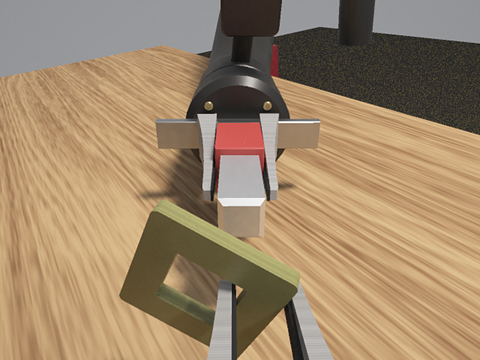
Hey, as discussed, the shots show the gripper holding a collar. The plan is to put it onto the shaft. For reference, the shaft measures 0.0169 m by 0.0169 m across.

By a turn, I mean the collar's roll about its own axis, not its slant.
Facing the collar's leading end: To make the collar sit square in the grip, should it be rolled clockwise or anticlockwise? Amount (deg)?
clockwise, 23.9°
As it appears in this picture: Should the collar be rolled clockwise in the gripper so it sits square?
no
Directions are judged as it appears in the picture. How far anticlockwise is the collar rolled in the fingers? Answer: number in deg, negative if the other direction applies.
-23.9
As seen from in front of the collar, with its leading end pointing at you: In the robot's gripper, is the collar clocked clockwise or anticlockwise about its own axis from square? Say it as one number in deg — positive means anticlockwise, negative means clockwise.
+23.9
